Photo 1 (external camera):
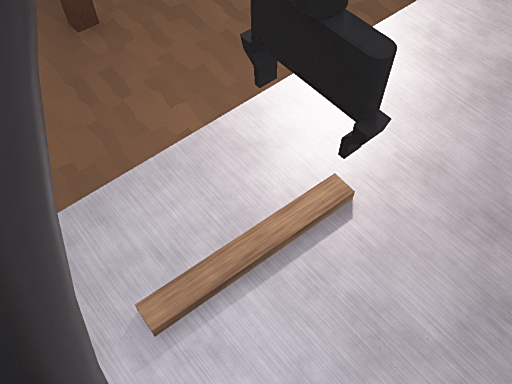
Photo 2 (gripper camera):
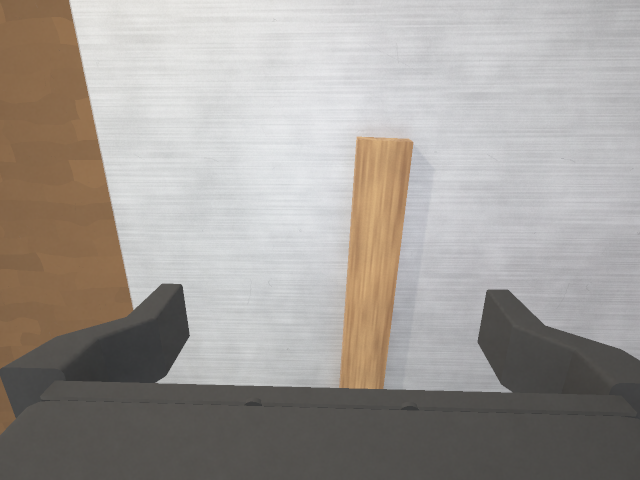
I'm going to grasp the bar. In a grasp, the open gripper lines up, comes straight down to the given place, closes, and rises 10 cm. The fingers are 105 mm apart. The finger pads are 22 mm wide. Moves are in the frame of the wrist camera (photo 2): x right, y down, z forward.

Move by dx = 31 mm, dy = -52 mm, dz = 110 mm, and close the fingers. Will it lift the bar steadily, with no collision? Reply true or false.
true
